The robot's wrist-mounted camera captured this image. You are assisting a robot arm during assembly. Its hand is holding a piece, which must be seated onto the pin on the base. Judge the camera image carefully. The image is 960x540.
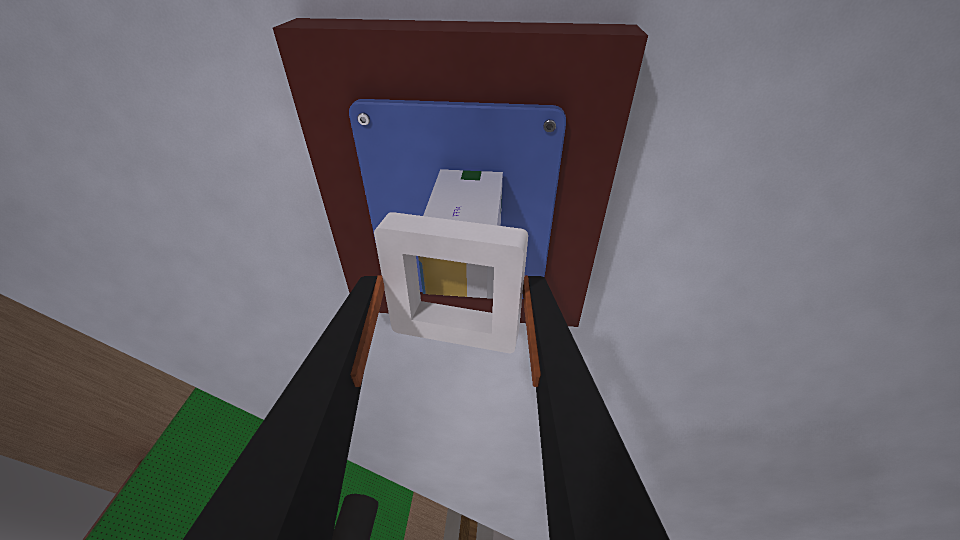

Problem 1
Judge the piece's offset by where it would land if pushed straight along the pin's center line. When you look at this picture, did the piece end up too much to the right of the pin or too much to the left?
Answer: right
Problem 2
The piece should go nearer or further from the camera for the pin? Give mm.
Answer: Further, 2.9 mm.
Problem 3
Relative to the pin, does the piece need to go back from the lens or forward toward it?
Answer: Back from the lens, 2.9 mm.
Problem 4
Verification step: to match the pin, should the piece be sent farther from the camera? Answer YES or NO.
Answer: YES
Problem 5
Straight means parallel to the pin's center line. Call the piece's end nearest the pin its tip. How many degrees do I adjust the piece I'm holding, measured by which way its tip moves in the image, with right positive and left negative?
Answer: -8°
